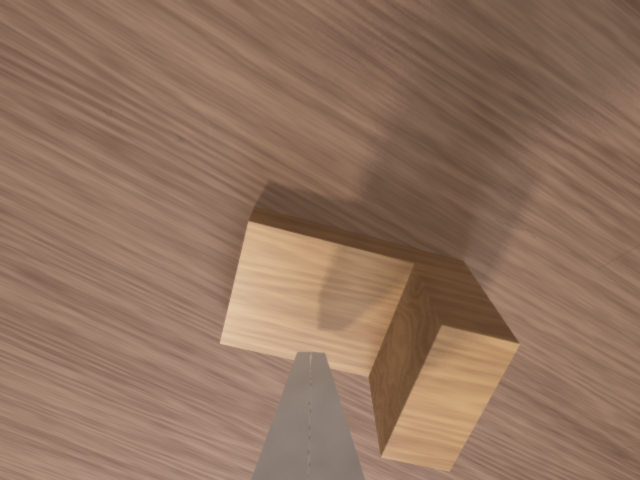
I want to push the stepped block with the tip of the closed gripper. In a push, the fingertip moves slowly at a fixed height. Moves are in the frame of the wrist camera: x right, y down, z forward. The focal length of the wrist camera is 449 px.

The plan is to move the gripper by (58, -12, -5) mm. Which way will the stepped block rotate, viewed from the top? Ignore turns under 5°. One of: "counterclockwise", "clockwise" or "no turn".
counterclockwise

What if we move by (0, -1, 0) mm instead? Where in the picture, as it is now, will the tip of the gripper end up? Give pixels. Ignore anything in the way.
(310, 364)

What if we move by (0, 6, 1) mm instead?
(310, 385)

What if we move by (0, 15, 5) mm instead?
(311, 406)
